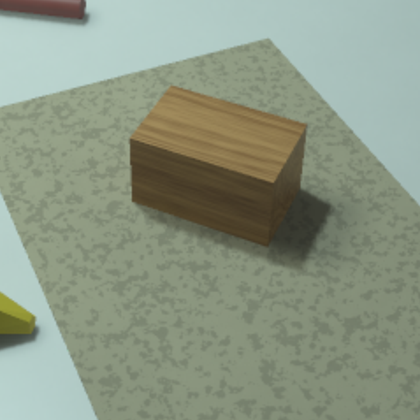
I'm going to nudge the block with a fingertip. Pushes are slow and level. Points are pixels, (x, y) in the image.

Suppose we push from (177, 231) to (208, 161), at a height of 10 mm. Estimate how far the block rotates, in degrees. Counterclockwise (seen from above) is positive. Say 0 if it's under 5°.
-39
